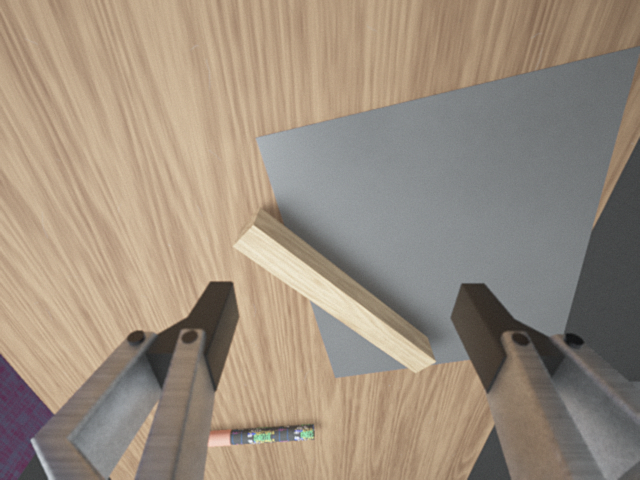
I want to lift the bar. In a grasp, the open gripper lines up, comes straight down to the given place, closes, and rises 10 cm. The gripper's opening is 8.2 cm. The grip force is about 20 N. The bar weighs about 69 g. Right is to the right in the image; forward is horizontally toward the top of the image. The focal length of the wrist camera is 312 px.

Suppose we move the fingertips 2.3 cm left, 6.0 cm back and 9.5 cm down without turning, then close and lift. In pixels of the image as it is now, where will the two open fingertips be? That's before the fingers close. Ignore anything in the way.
[246, 270] and [358, 270]

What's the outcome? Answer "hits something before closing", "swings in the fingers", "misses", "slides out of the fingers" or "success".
success
